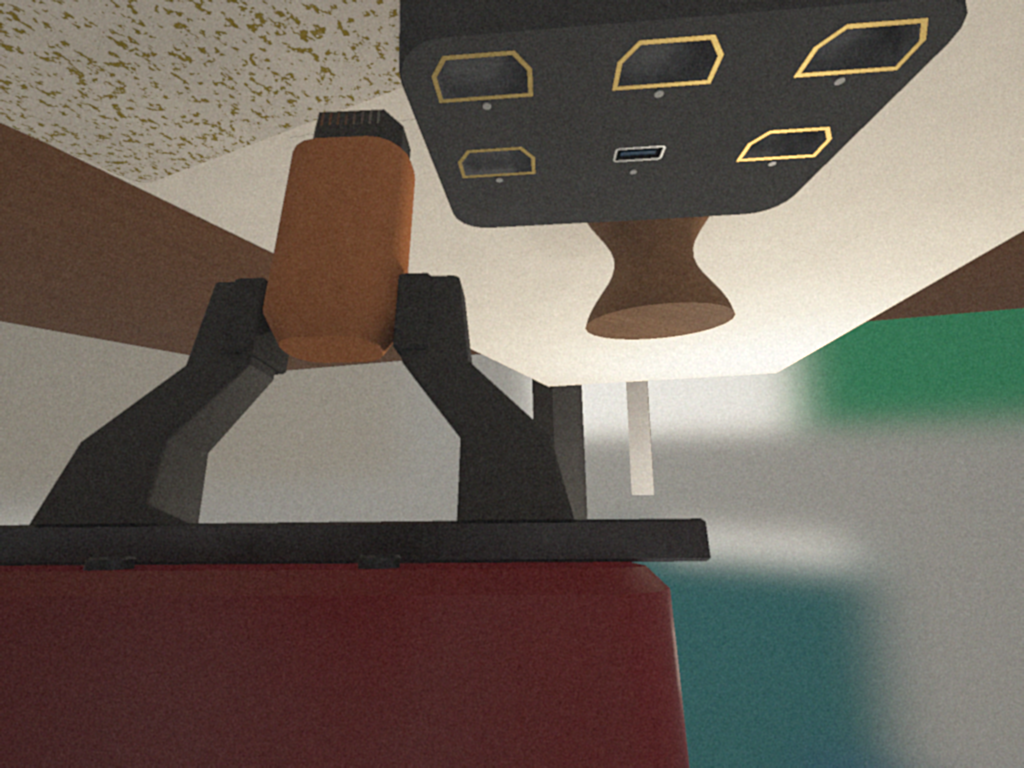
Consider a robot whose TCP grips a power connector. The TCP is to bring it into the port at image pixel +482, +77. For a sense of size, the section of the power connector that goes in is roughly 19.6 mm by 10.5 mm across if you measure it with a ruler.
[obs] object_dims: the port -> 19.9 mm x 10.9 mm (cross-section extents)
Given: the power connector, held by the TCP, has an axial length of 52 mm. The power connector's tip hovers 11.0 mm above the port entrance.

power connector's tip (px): (360, 131)
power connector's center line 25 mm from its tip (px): (348, 226)
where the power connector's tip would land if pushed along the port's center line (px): (361, 85)
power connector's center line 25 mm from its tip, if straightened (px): (358, 239)
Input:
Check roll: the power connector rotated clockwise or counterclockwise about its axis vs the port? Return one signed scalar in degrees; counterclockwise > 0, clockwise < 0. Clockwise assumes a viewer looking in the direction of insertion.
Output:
-2
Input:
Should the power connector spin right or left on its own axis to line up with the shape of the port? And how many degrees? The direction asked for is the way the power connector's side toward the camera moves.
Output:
2° left
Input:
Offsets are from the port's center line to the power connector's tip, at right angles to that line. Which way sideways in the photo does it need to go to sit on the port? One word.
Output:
right
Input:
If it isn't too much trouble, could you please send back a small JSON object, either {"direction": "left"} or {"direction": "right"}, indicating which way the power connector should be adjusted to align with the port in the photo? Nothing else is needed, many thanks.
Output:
{"direction": "right"}
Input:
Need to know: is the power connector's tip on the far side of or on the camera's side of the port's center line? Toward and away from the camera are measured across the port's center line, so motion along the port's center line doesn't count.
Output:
far side
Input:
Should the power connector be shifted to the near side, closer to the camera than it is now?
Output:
Yes
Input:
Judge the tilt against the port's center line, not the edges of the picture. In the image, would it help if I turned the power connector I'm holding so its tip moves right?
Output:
No
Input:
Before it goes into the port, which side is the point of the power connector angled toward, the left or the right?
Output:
It's angled toward the right.
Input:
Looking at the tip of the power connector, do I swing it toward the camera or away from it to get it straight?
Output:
Toward
